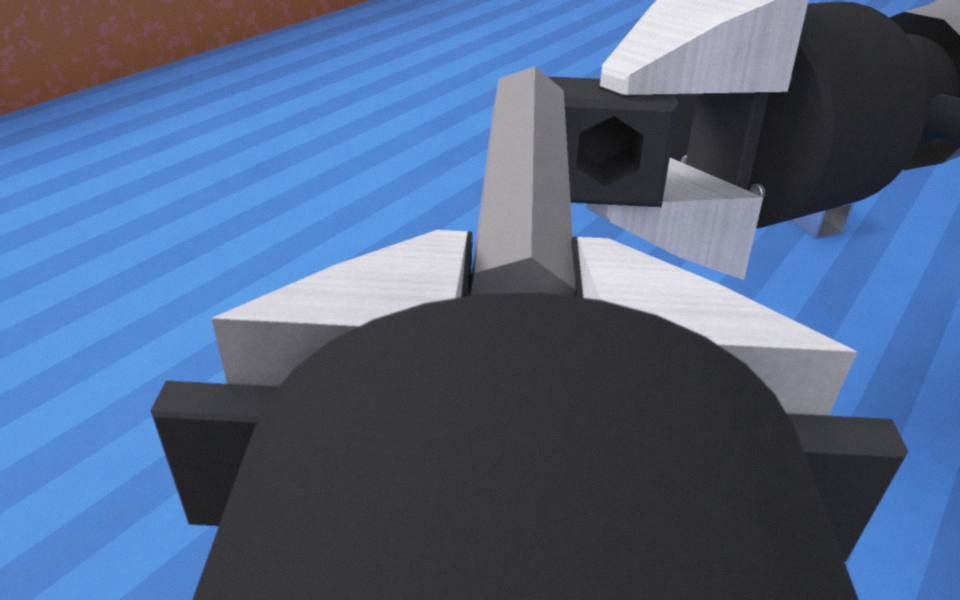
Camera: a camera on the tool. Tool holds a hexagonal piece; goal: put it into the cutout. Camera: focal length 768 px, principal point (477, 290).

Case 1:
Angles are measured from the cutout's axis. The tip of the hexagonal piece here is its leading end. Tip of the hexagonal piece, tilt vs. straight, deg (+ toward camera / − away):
6°
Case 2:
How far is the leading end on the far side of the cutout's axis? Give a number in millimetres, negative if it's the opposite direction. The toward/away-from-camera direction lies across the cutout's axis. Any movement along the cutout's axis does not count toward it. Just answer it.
-19.6
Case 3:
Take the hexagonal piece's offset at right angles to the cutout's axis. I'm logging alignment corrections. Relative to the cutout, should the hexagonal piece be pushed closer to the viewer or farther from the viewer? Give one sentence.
It should be pushed farther from the viewer.
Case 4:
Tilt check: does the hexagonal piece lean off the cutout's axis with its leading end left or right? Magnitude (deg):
Right, 3°
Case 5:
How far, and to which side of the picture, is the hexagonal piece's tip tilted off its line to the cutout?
3° to the right
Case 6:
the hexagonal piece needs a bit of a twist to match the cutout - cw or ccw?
ccw
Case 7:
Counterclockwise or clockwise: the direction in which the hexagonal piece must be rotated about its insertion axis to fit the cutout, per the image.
counterclockwise
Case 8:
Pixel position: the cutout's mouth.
(609, 151)
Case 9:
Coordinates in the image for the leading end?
(527, 102)
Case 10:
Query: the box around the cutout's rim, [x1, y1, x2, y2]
[576, 117, 643, 184]
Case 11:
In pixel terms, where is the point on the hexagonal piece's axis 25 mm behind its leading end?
(525, 145)
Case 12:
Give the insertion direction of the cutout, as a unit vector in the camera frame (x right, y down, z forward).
[0.04, -0.48, 0.88]
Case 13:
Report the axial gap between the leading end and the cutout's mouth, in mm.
5.2 mm
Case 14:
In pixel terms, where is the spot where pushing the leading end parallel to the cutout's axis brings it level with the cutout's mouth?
(527, 96)
